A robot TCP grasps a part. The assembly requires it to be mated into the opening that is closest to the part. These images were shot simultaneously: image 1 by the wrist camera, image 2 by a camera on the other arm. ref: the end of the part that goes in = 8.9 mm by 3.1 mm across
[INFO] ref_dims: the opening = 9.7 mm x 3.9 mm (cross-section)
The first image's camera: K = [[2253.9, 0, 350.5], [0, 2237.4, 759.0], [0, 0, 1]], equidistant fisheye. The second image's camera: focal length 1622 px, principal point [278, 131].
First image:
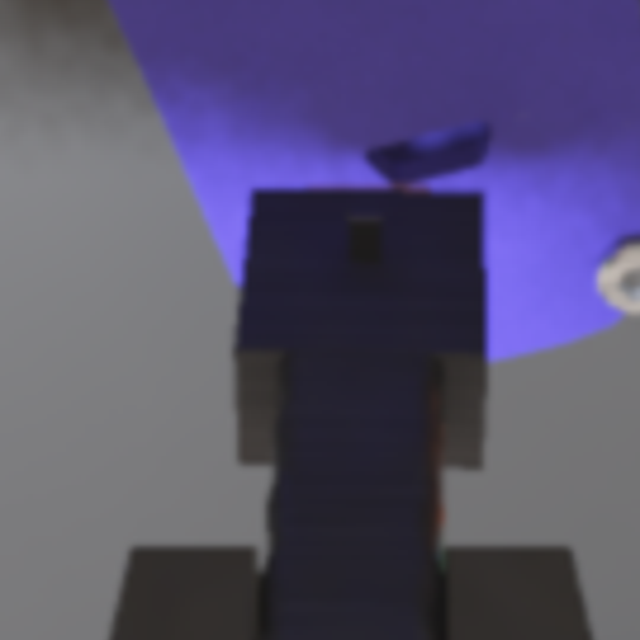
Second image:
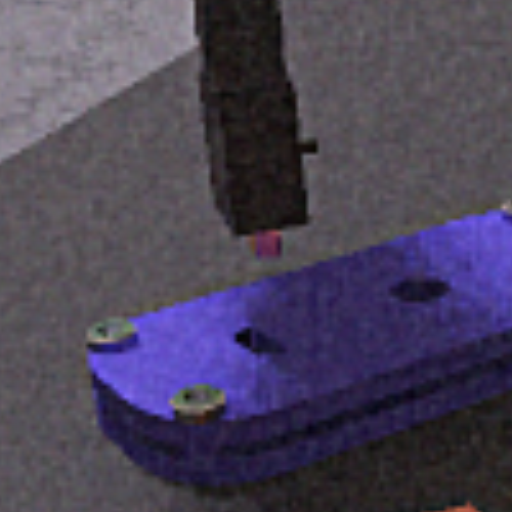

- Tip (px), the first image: [369, 203]
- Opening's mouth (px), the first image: [432, 156]
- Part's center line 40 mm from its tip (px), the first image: [352, 611]
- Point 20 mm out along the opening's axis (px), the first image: [440, 318]
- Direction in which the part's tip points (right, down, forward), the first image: [0.03, -0.76, 0.65]
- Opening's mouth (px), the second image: [256, 342]
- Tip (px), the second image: [264, 250]
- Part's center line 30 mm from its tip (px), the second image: [238, 20]
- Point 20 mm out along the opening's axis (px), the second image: [242, 193]
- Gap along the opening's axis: 10.4 mm
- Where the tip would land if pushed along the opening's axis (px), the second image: [271, 324]
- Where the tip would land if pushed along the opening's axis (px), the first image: [368, 124]

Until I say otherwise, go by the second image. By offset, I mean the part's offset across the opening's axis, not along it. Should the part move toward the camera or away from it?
toward

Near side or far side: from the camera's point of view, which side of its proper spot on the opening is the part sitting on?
Far side

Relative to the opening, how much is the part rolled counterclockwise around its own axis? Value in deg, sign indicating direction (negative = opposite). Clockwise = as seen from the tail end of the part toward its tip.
-18

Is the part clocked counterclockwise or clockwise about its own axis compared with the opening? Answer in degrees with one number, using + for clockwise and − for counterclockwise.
18

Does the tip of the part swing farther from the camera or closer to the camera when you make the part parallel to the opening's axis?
Farther

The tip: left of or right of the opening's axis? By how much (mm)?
Right, 2.0 mm

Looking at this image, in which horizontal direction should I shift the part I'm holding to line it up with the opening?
To the left.
